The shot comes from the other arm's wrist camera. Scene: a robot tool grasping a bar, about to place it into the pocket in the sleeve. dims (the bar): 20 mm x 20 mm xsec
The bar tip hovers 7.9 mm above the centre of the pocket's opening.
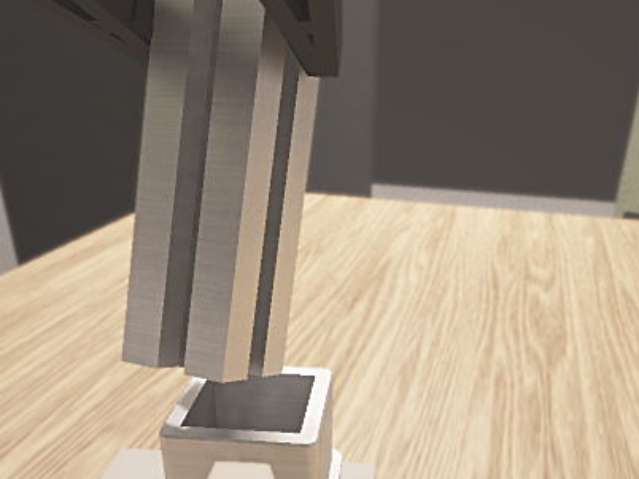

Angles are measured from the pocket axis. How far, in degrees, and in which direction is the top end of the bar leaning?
11° to the right
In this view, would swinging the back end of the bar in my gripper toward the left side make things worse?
No
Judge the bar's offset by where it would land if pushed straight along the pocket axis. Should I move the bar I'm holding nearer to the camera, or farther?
I should move it farther.
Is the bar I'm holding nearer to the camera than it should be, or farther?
It's nearer than it should be.
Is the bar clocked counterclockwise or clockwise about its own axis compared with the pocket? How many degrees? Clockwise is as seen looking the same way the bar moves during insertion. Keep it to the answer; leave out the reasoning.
19° clockwise
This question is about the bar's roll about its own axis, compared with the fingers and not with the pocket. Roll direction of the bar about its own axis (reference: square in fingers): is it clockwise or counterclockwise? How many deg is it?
9° clockwise
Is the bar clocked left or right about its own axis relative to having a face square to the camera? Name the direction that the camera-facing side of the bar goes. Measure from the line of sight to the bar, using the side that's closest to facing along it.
left
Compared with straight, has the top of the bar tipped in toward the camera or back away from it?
It has tipped 19 degrees back away from the camera.
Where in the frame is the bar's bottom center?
[205, 367]
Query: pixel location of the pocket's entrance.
[252, 398]
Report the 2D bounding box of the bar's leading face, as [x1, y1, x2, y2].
[121, 355, 282, 382]
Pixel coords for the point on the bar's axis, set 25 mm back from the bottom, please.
[221, 224]
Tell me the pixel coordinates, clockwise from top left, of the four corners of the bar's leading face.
[121, 361], [192, 355], [282, 373], [222, 382]
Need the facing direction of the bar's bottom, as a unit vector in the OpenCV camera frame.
[-0.14, 0.98, 0.13]
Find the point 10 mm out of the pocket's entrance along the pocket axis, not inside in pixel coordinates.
[250, 350]
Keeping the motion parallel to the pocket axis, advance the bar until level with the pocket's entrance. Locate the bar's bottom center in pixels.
[209, 406]
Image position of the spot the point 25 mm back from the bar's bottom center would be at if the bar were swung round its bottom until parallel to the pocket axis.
[192, 228]
